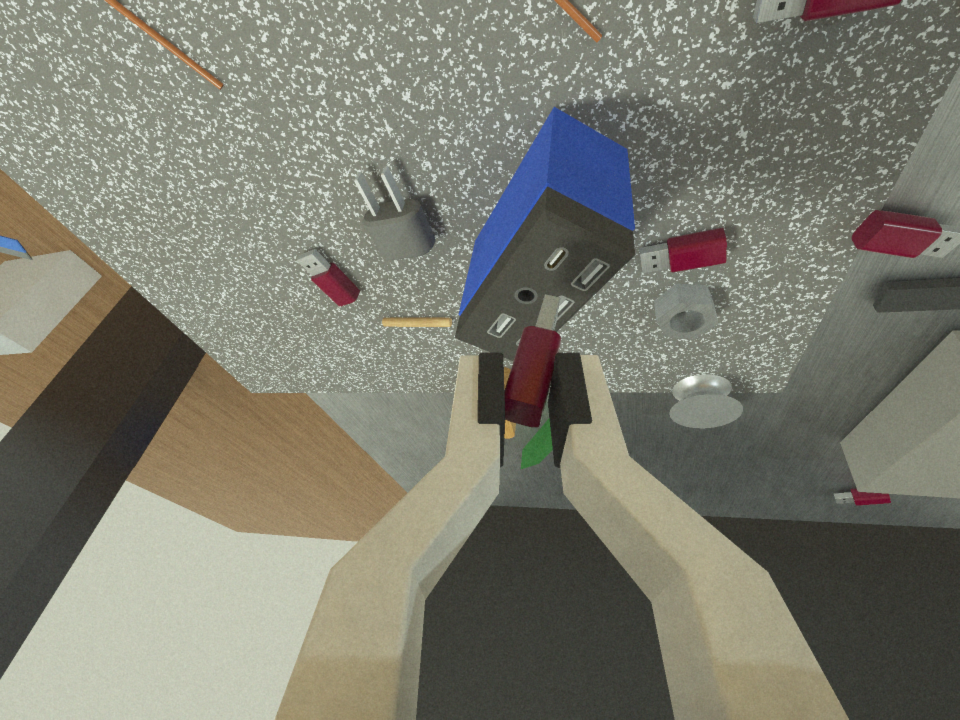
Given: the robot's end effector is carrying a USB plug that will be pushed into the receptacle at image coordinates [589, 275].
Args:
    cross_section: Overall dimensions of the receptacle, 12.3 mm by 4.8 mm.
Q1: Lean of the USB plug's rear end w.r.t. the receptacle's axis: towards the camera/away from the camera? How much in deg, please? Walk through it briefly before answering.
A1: If it were straight, the USB plug would be seen about 47° from end-on
It's seen about 53° from end-on
Its rear end leans 53 - 47 = 6° away from the camera, so its tip points towards the camera
Answer: Away, 6 degrees
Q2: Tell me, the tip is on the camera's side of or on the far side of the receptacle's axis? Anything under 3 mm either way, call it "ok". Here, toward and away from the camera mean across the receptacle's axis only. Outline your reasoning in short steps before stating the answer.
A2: Tip at (550, 308), receptacle at (589, 275)
Gap along the axis ≈ 19.4 mm
Pushed straight in, it lands at (553, 263)
Its miss has a component of 12.3 px towards the camera
Scale that way ≈ 2.39 px/mm
Offset = 12.3 / 2.39 = 5.1 mm
Answer: Camera's side
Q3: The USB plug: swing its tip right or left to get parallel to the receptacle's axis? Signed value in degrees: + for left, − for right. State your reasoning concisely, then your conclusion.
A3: Tip at (550, 308)
30 mm back along its center line: (525, 398)
If it were straight, that would be at (545, 395)
The difference has a component of 20.5 px left
At about 3.94 px/mm, that's 20.5 / 3.94 = 5.2 mm
Its rear end leans asin(5.2 / 30) = 10° that way, so its tip points right
Answer: 10
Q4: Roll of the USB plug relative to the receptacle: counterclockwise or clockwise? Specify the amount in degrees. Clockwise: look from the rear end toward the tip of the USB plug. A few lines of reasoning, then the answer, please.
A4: Across its tip, its midline runs from (543, 306) to (558, 309)
Matched to the receptacle, that would run from (544, 304) to (557, 311)
So it's rolled about 26° counterclockwise
Answer: Counterclockwise, 26 degrees
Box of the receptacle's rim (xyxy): [572, 259, 608, 289]
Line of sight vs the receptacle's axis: 43 degrees
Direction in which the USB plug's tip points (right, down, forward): [0.29, -0.83, 0.47]
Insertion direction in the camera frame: [0.14, -0.80, 0.59]
